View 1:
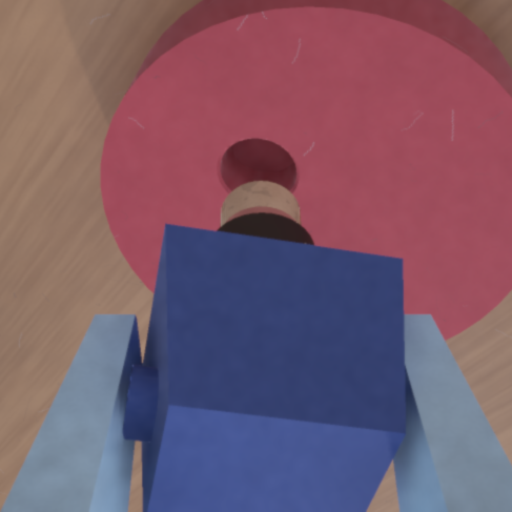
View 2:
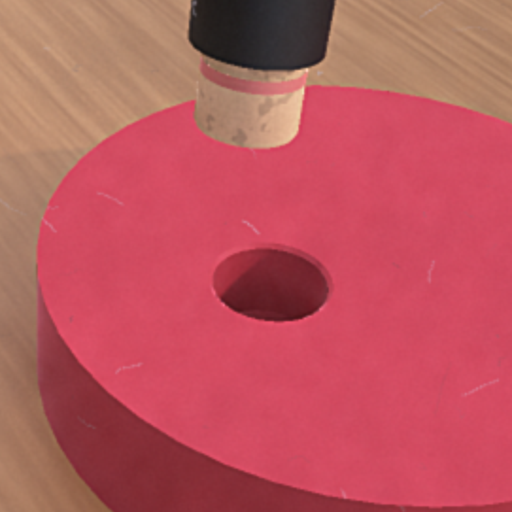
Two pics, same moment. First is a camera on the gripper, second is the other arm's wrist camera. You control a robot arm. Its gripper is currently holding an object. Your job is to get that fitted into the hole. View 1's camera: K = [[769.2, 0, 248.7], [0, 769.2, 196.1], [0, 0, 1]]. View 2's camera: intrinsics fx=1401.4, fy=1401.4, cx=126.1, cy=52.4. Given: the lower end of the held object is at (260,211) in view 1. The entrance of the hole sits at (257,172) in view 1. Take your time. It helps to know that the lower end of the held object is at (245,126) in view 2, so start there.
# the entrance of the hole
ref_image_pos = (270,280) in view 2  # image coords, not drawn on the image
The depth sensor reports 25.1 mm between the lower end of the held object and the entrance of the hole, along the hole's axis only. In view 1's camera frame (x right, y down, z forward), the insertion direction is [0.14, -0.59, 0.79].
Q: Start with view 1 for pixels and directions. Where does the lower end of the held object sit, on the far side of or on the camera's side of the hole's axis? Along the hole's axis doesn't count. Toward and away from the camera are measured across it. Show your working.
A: View 1: leading end at (260,211), hole at (257,172)
View 2: leading end at (245,126), hole at (270,280)
Let g be the gap along the axis, d the offset away from view 1's camera, and s the offset to the right in view 1
s ≈ 2.5 mm
In view 1 it looks 7.7 mm out along the axis: 0.58 g + 0.81 d - 0.01 s = 7.7
In view 2 it looks 23.5 mm out along the axis: 0.79 g - 0.28 d + 0.55 s = 23.5
Solving: g = 25.0 mm, d = -8.4 mm
=> camera's side

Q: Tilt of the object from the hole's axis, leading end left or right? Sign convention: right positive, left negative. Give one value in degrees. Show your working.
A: Leading end at (260,211)
50 mm back along its center line: (264,405)
If it were straight, that would be at (218,402)
The difference has a component of 44.8 px right
At about 6.29 px/mm, that's 44.8 / 6.29 = 7.1 mm
Its tail end leans asin(7.1 / 50) = 8° that way, so its leading end points left
=> -8

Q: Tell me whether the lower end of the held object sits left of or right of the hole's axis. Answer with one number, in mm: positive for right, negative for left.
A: 2.5

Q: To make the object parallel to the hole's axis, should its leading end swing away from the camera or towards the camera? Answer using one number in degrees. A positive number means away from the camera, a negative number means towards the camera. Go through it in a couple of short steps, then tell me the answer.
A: If it were straight, the object would be seen about 39° from end-on
It's seen about 38° from end-on
Its tail end leans 39 - 38 = 1° towards the camera, so its leading end points away from the camera
=> -1
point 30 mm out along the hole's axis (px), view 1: (238,253)
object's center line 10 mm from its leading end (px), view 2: (253,68)
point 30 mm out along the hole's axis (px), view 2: (287,124)
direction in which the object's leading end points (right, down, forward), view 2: [-0.09, 0.92, 0.37]
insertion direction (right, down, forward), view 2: [-0.03, 0.87, 0.49]
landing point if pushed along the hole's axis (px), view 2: (234,253)
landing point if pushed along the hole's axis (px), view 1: (274,146)

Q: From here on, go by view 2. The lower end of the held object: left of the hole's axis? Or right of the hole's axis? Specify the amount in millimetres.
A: 6.4 mm left
